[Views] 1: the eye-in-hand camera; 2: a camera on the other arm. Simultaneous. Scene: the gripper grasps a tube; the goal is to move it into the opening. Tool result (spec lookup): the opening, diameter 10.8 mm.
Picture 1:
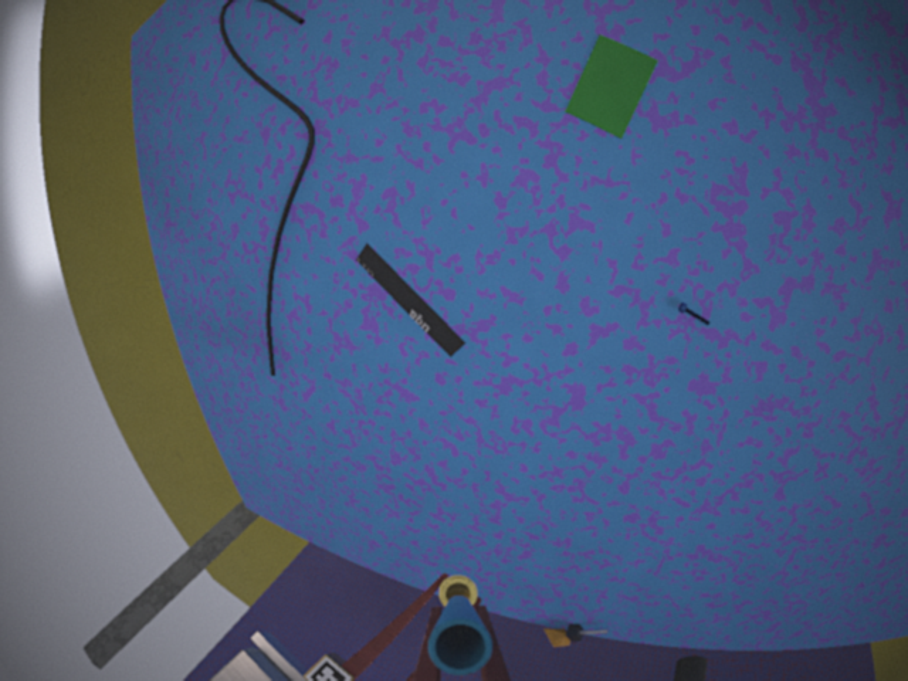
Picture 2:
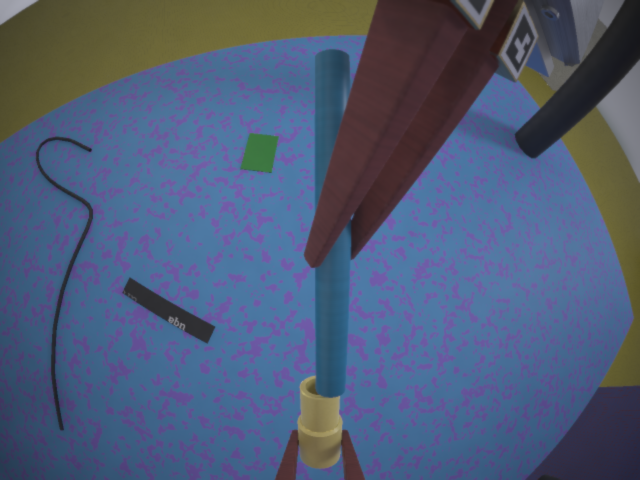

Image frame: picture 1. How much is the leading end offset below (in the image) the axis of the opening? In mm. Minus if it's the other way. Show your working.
Leading end at (458, 607), opening at (458, 594)
Gap along the axis ≈ 2.2 mm
Pushed straight in, it lands at (458, 606)
Its miss has a component of 12.6 px down in the image
Scale that way ≈ 2.22 px/mm
Offset = 12.6 / 2.22 = 5.7 mm
Answer: 5.7

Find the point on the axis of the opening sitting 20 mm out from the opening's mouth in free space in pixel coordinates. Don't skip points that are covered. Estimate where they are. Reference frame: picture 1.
(458, 596)

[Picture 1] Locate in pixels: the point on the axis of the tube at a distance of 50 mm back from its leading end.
(459, 617)

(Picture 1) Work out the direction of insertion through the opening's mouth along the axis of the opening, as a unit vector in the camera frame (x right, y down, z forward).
[0.01, 0.56, 0.83]

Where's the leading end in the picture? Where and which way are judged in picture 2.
(330, 388)

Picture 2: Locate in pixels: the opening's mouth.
(319, 386)

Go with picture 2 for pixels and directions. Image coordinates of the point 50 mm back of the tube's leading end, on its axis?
(332, 249)

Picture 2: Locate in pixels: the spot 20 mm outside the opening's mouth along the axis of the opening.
(319, 340)

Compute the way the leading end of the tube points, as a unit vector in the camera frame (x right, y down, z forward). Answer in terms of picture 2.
[0.00, 0.99, 0.15]

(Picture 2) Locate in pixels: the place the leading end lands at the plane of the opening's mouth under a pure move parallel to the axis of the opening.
(330, 393)
